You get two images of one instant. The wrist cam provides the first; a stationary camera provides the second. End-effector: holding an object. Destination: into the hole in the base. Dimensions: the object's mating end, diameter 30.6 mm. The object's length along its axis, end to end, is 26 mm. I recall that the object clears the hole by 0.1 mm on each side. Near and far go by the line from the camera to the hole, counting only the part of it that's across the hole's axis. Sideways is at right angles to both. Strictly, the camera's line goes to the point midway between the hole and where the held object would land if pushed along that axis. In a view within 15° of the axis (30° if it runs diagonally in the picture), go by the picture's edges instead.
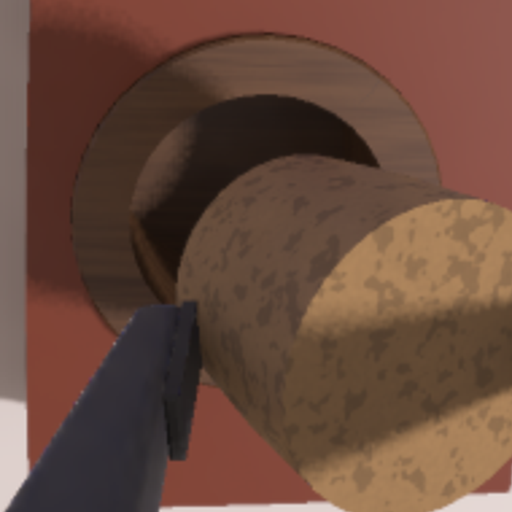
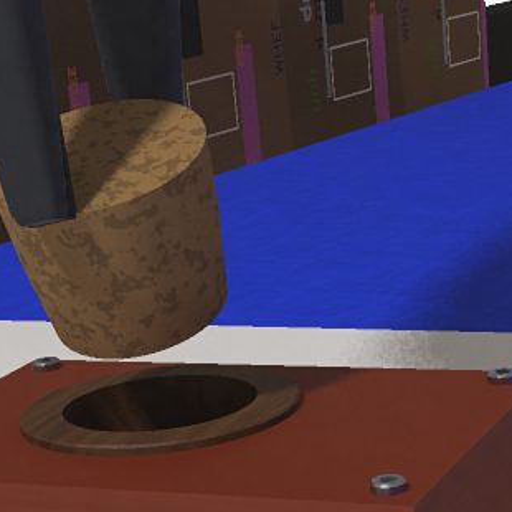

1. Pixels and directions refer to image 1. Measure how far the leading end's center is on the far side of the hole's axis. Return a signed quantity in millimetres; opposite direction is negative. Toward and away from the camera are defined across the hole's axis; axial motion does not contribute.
1.1
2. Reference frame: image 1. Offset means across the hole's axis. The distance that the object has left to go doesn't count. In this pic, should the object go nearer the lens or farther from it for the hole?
Nearer
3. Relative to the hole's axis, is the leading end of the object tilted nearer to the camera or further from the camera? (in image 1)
Nearer
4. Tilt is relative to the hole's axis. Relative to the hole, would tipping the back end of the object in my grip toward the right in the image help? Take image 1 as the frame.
No
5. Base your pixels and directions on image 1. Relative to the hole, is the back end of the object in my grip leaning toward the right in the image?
Yes
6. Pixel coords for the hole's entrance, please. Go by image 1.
[261, 221]
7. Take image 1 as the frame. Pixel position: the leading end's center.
[290, 276]
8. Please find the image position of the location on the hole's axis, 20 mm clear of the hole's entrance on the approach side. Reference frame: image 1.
[290, 285]
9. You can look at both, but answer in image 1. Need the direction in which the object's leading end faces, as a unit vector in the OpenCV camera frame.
[-0.58, -0.17, 0.79]
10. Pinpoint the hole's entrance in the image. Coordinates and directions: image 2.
[160, 402]
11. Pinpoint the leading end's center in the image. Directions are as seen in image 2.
[141, 306]
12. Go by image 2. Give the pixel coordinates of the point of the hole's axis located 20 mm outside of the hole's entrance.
[144, 276]
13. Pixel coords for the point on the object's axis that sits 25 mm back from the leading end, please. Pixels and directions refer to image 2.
[99, 163]
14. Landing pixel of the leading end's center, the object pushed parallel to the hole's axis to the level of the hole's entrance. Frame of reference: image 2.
[153, 403]
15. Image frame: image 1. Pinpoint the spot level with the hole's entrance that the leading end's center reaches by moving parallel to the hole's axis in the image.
[267, 228]
